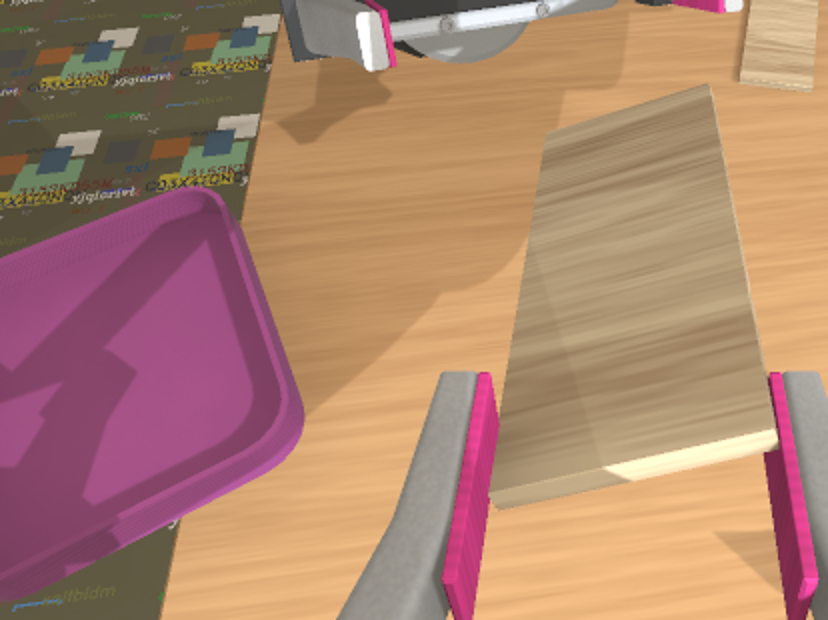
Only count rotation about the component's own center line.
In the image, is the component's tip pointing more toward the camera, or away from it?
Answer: Away
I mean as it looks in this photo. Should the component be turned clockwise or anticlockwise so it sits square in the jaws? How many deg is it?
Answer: 19 deg clockwise
